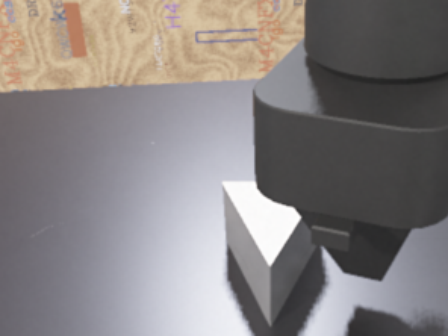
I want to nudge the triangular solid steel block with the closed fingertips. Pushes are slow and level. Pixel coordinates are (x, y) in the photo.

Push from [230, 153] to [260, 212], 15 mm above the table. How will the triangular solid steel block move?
It slides along with almost no turn.
